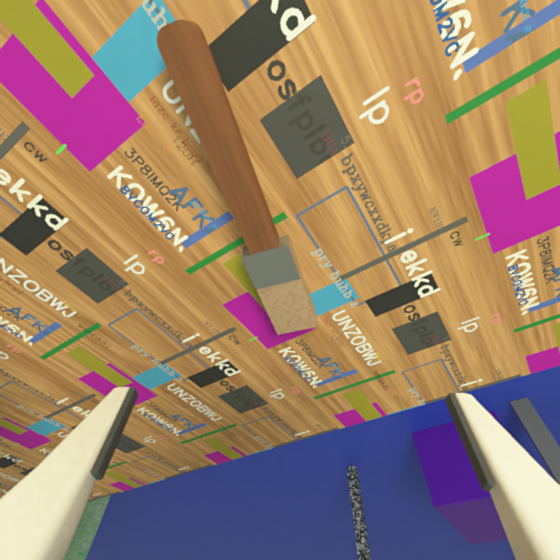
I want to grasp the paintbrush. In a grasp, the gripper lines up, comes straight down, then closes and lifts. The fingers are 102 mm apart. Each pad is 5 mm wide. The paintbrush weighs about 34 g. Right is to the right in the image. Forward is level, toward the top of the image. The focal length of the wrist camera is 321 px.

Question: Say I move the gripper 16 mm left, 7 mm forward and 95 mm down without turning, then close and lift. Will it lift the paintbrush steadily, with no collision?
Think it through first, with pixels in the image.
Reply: Open fingertips: [170, 233] and [353, 234]
Their height above the table: 18 mm
Way in: clear.
Between the pads: nothing. They close 6 mm short of it.
Answer: No

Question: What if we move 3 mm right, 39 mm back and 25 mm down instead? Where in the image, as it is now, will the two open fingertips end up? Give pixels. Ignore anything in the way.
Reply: [185, 393] and [404, 397]

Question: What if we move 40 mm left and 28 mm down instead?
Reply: [68, 326] and [317, 329]

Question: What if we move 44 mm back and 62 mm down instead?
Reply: [199, 340] and [379, 342]

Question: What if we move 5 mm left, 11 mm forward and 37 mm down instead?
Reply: [154, 294] and [406, 296]
